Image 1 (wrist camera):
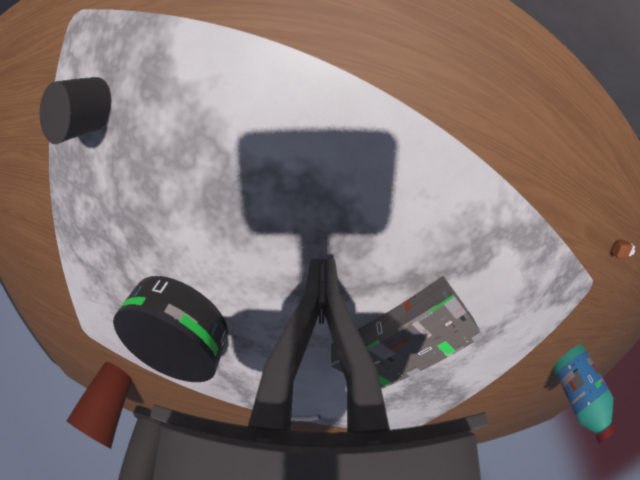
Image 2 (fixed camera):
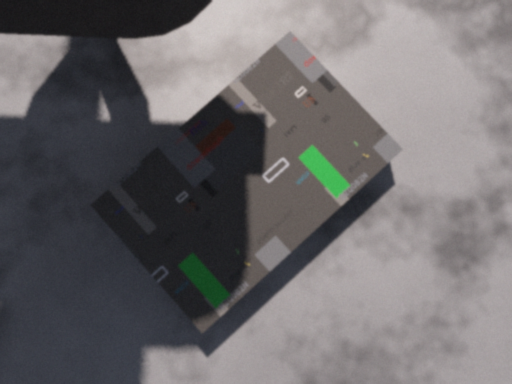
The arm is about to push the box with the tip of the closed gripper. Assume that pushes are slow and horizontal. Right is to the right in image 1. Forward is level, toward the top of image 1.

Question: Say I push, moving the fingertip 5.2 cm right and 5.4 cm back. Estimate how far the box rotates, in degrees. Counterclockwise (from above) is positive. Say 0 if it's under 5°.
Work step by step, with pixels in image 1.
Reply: The push goes from (322, 271) to (397, 332).
In image 1, it goes mostly right.
The center of mass is at (407, 343).
The push's line passes through the center of mass.
Pushing right, through the center of mass, slides it with almost no turn.
Answer: 0
